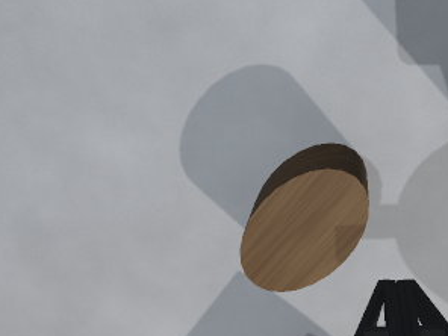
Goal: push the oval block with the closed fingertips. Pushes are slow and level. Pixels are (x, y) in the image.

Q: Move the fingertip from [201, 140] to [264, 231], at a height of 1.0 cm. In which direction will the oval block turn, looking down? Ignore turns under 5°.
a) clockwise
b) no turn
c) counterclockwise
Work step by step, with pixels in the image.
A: In the image, it goes mostly down.
The center of mass is at [306, 215]. Projected to the push's height, it's at [307, 210].
The push's line passes left of the center of mass.
Pushing down, left of the center of mass, turns it counterclockwise.
Answer: c
